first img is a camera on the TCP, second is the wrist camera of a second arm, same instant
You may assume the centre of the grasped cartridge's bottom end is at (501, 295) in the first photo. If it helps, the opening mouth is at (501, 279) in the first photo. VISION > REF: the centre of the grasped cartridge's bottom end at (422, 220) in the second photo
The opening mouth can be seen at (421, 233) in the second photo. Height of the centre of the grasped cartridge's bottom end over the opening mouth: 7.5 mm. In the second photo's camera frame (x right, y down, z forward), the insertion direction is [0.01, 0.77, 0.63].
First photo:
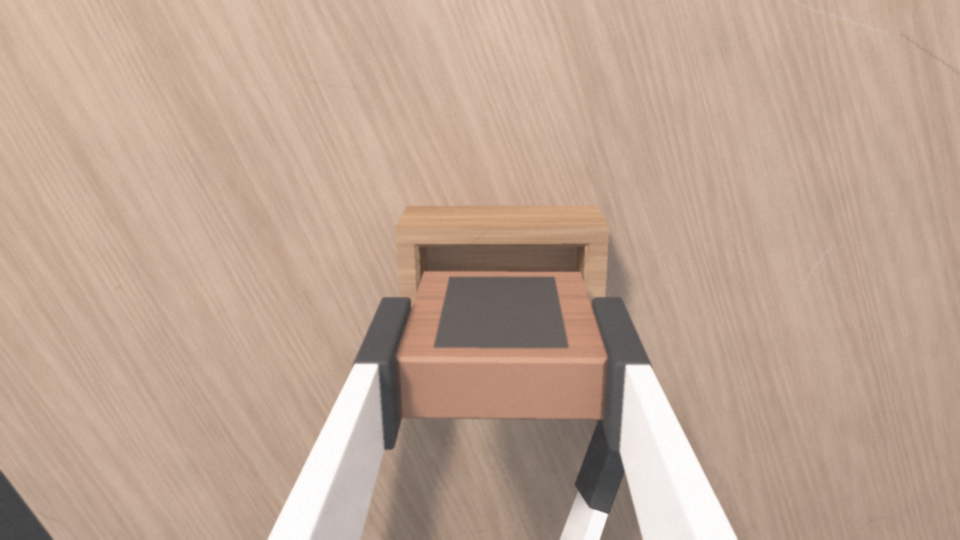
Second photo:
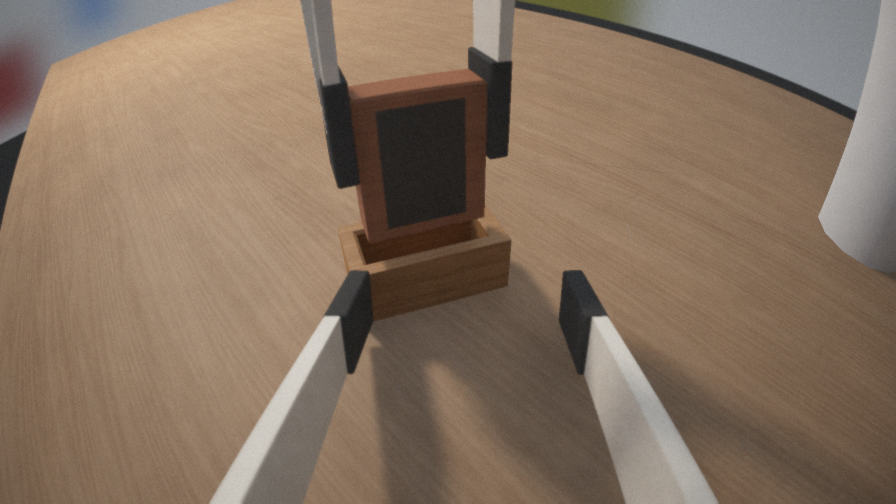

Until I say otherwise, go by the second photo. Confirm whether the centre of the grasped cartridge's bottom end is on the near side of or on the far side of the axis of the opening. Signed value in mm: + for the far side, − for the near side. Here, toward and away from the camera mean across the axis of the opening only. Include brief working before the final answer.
The second photo: leading end at (422, 220), opening at (421, 233)
The first photo: leading end at (501, 295), opening at (501, 279)
Let g be the gap along the axis, d the offset away from the second photo's camera, and s the offset to the right in the second photo
s ≈ 0.6 mm
In the second photo it looks 4.8 mm out along the axis: 0.8 g + 0.6 d = 4.8
In the first photo it looks 4.6 mm out along the axis: 0.35 g - 0.9 d + 0.24 s = 4.6
Solving: g = 7.5 mm, d = -2.0 mm
Answer: -2.0
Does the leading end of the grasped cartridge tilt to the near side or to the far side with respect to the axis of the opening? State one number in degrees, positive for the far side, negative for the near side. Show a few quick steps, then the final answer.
If it were straight, the grasped cartridge would be seen about 55° from end-on
It's seen about 55° from end-on
Its tail end leans 55 - 55 = 0°
Answer: 0
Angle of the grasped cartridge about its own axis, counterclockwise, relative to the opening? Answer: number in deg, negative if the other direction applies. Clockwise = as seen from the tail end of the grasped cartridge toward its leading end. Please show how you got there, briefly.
Across its leading end, its midline runs from (367, 233) to (474, 208)
Matched to the opening, that would run from (367, 233) to (474, 208)
So it's rolled about 0°
Answer: 0
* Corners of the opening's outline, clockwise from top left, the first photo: (418, 248), (585, 247), (582, 309), (421, 309)
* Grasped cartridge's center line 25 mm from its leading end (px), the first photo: (501, 331)
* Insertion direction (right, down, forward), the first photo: [0.03, -0.34, 0.94]
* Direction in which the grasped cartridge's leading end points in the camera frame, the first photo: [0.03, -0.34, 0.94]
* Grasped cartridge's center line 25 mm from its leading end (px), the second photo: (418, 162)
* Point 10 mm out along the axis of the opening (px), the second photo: (420, 212)
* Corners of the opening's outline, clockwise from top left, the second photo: (355, 232), (470, 207), (489, 233), (365, 262)
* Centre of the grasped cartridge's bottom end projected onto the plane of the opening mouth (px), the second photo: (423, 236)
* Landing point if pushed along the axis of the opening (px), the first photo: (501, 285)
